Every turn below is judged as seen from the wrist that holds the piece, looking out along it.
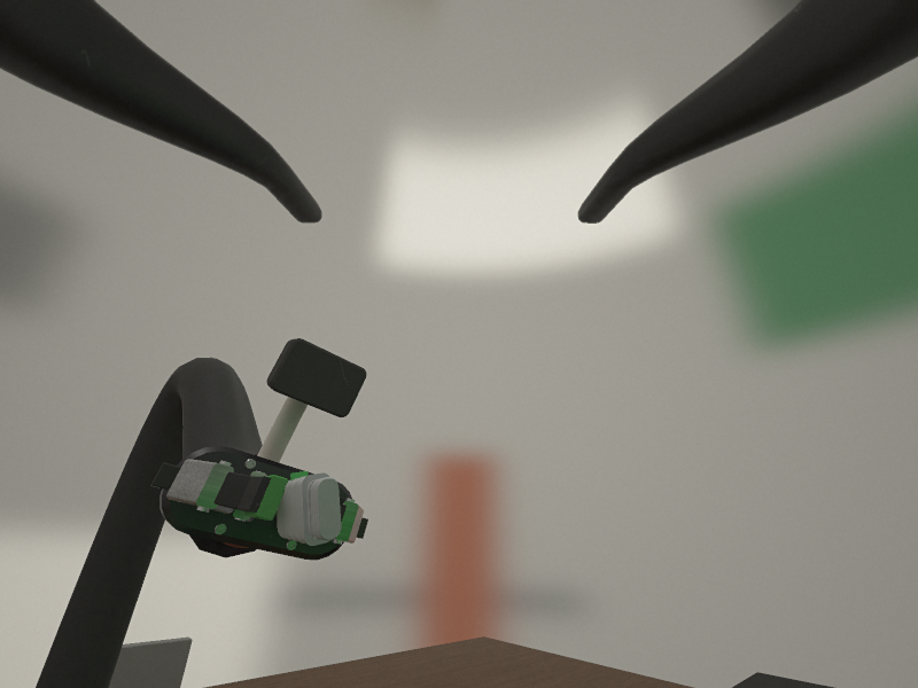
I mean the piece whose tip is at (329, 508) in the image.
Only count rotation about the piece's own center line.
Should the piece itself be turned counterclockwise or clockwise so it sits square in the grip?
Counterclockwise

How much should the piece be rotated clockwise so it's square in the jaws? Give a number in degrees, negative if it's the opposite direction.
-25
